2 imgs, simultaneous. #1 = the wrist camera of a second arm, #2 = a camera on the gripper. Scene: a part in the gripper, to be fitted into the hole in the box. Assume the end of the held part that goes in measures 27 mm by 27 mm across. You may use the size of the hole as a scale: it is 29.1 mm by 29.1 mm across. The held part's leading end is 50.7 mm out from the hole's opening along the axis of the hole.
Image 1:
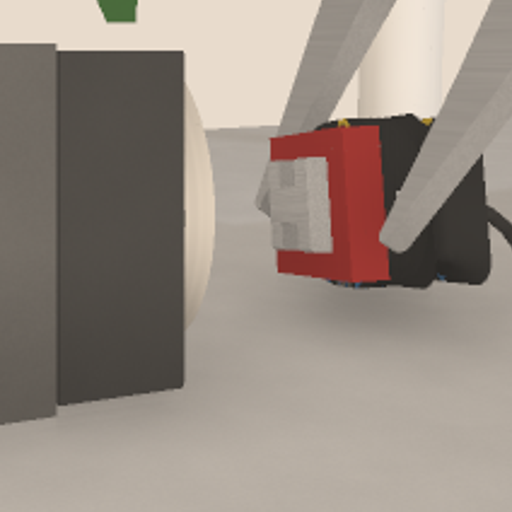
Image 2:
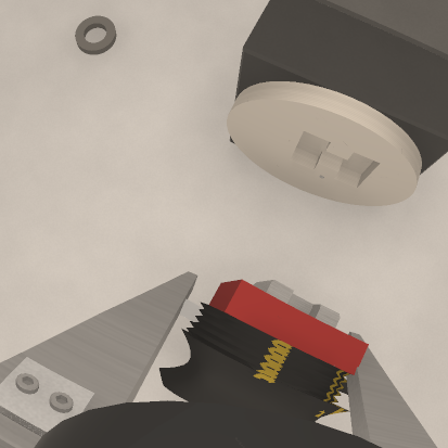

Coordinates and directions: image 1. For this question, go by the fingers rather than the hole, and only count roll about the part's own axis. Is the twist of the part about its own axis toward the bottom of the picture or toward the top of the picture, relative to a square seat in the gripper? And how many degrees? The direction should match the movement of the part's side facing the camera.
9° up

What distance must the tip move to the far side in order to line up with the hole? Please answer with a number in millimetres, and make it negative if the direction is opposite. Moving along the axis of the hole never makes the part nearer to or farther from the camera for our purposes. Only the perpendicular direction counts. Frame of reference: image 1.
-7.9

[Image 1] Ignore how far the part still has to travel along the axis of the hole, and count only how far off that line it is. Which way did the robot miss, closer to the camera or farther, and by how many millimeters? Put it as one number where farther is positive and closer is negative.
+7.9 mm

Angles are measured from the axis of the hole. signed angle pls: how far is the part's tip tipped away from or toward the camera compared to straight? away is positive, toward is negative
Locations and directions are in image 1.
+6°

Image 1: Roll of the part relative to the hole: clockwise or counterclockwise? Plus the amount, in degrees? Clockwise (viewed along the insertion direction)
9° clockwise

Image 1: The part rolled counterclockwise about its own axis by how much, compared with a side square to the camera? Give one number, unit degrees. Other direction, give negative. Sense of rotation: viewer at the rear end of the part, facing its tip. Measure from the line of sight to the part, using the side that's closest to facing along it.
1

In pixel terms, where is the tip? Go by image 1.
[288, 205]

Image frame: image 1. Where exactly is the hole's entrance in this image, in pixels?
[140, 180]

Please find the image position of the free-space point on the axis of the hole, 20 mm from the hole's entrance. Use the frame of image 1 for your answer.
[206, 176]

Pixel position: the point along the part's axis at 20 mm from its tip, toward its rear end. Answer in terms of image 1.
[348, 202]

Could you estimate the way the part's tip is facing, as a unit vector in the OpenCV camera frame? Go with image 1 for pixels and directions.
[-0.95, 0.00, -0.30]

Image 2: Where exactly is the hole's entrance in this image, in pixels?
[332, 161]

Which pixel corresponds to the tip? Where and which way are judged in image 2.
[296, 297]

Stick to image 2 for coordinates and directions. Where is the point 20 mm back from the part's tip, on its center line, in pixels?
[271, 346]

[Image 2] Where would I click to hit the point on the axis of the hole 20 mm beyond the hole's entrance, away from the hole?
[314, 209]

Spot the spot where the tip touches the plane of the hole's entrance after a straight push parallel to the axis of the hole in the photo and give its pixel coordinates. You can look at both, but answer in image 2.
[340, 177]

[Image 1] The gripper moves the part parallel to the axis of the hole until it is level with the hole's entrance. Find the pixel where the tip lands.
[131, 216]

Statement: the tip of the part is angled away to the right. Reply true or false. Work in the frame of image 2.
true

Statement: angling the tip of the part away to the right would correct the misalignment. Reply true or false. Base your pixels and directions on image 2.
false

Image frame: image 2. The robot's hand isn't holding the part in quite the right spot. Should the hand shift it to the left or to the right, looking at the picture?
It should shift it to the left.
